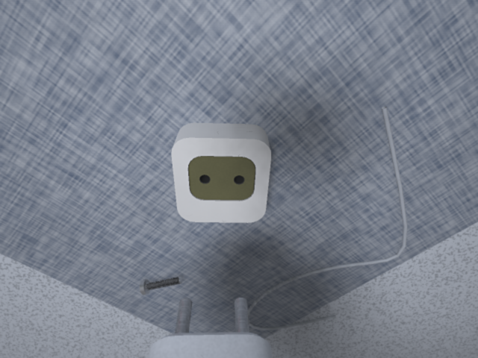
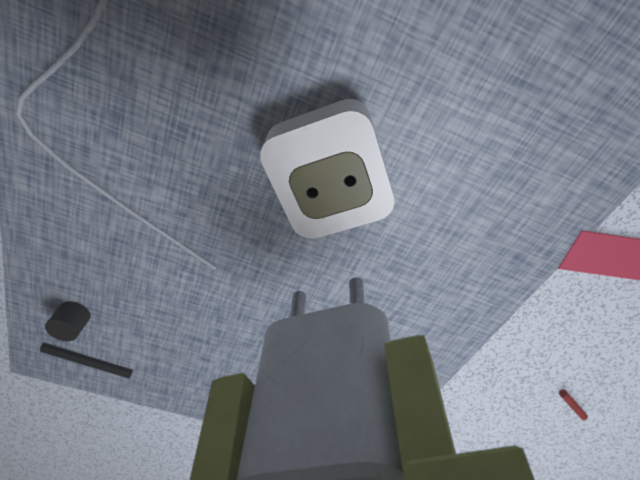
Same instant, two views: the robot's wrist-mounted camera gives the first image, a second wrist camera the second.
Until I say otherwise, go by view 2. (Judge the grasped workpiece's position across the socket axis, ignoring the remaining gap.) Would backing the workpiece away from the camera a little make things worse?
No

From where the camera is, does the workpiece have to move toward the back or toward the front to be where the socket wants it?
back

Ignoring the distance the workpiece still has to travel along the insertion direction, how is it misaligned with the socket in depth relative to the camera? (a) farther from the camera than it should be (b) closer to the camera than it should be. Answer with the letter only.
b

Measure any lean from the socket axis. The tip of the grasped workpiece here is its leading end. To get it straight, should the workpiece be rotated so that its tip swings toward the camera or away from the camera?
Away from the camera
